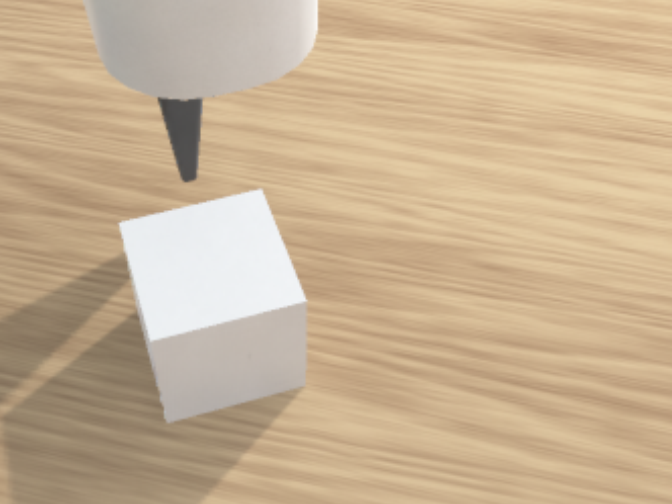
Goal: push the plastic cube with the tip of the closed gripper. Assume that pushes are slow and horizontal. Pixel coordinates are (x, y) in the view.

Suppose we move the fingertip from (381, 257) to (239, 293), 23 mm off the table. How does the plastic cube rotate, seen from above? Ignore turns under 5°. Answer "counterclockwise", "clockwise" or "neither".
neither

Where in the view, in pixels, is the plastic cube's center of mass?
(214, 305)
